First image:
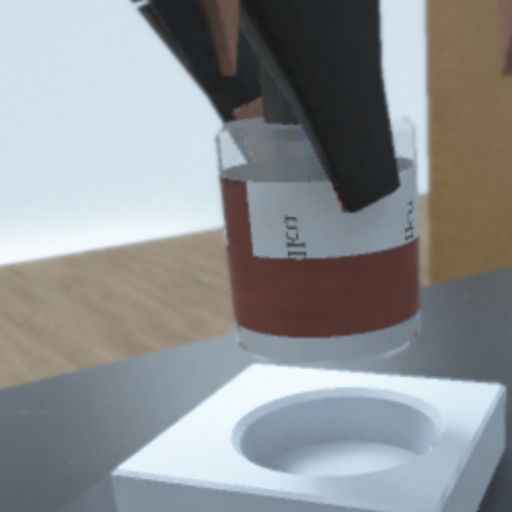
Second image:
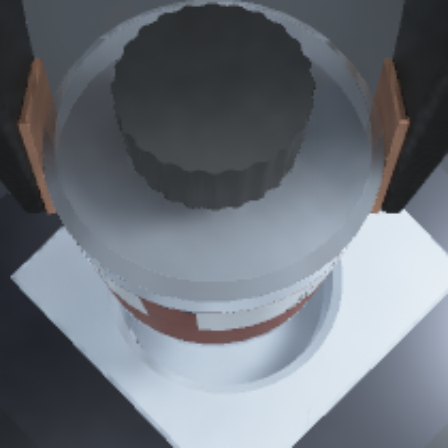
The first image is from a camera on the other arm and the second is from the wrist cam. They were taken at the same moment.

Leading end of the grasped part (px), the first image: [329, 338]
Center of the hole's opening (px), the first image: [338, 426]
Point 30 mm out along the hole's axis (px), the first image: [330, 311]
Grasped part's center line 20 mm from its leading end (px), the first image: [323, 254]
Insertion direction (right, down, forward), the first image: [0.04, 0.92, 0.40]
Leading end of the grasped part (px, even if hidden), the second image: [213, 237]
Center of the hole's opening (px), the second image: [224, 275]
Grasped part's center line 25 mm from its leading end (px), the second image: [213, 193]
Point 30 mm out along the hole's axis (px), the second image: [227, 238]
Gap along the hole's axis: 24 mm
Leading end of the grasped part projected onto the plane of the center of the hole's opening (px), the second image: [213, 267]
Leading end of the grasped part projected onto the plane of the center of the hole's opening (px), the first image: [335, 431]

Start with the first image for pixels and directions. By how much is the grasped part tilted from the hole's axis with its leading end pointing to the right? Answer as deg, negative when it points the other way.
0

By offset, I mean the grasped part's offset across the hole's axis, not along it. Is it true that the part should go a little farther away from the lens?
Yes

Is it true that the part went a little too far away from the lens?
No
